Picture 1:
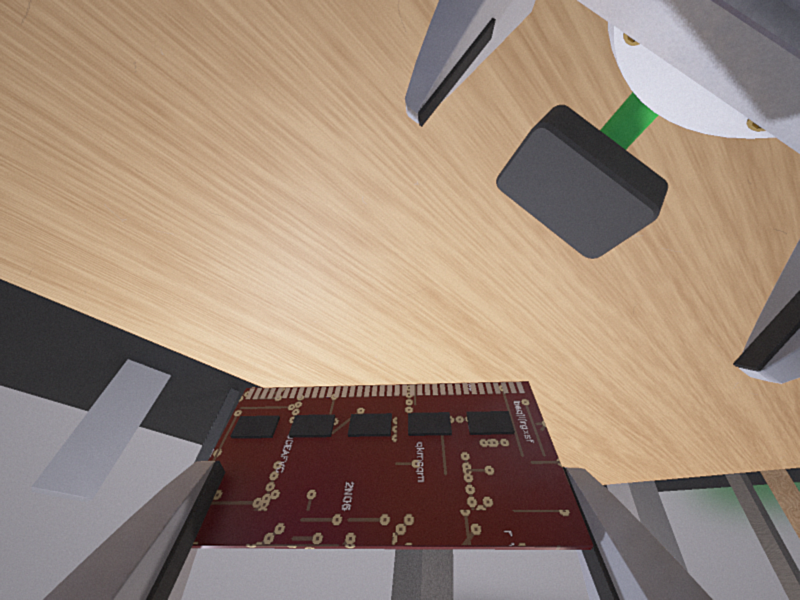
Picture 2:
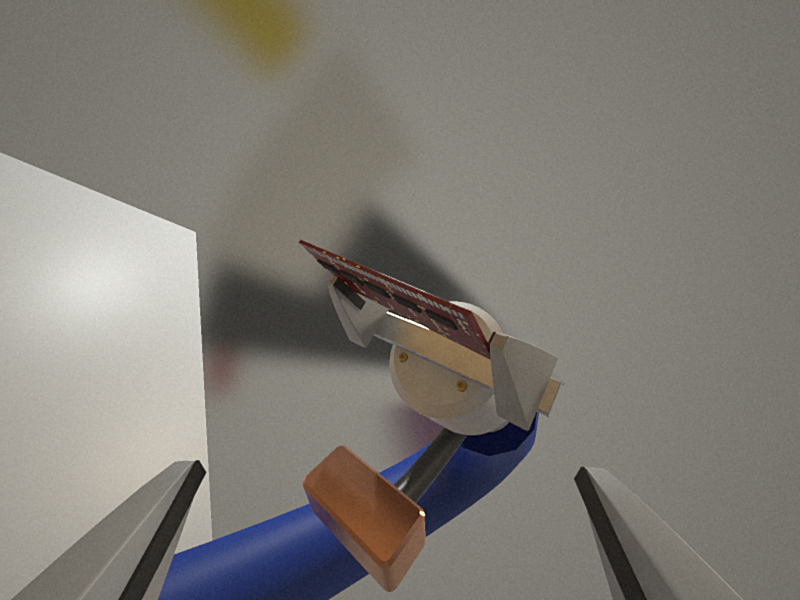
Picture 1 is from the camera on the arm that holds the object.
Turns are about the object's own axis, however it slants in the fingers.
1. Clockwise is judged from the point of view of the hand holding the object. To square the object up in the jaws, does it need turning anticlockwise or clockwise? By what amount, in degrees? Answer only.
clockwise, 4°
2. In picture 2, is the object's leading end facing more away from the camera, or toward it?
toward
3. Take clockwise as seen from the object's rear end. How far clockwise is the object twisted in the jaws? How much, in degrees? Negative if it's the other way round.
-4
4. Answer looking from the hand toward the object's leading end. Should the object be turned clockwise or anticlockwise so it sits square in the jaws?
clockwise
